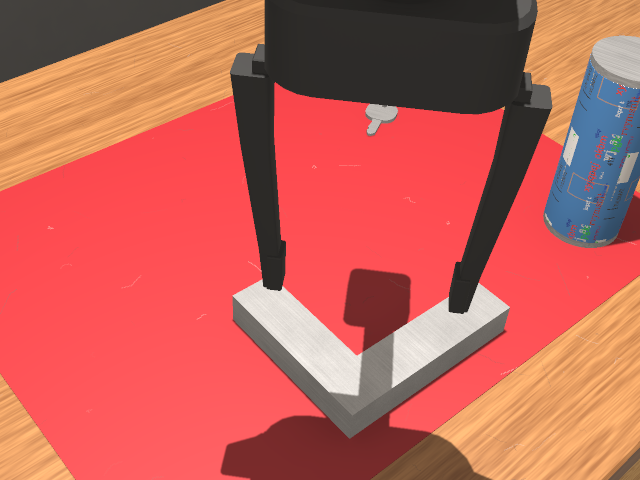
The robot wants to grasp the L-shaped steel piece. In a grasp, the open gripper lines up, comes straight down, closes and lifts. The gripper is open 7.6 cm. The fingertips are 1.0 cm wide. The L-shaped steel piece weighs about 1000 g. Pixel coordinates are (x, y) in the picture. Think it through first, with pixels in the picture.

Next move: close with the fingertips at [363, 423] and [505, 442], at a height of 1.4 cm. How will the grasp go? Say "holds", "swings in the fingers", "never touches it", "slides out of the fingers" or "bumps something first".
Way in: a finger hits the L-shaped steel piece at [352, 415].
Answer: bumps something first
